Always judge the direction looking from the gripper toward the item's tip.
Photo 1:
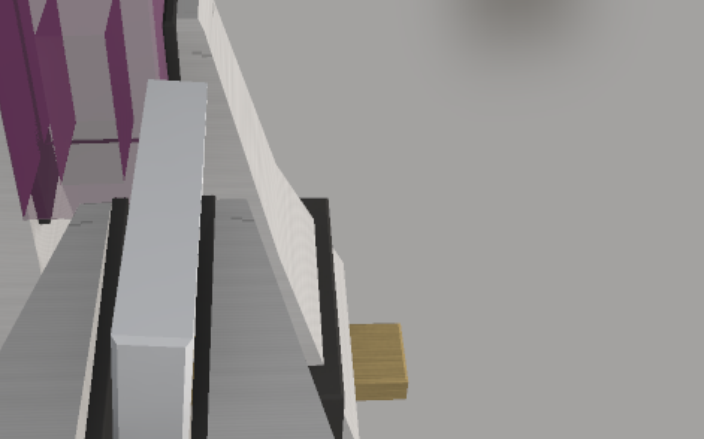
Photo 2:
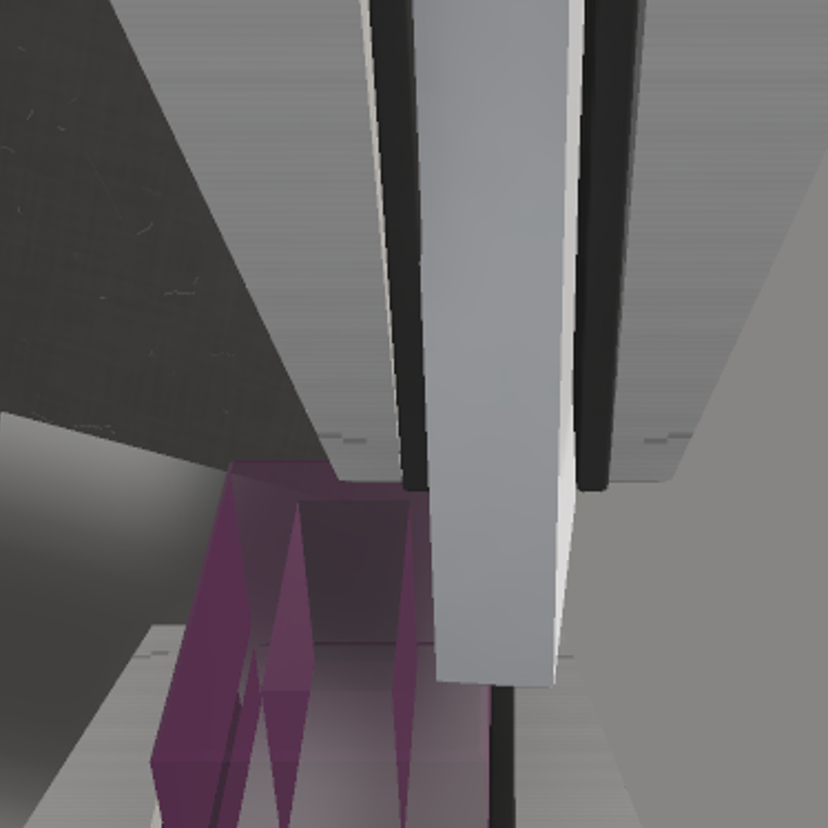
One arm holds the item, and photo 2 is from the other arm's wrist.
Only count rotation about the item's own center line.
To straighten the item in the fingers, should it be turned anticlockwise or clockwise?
anticlockwise
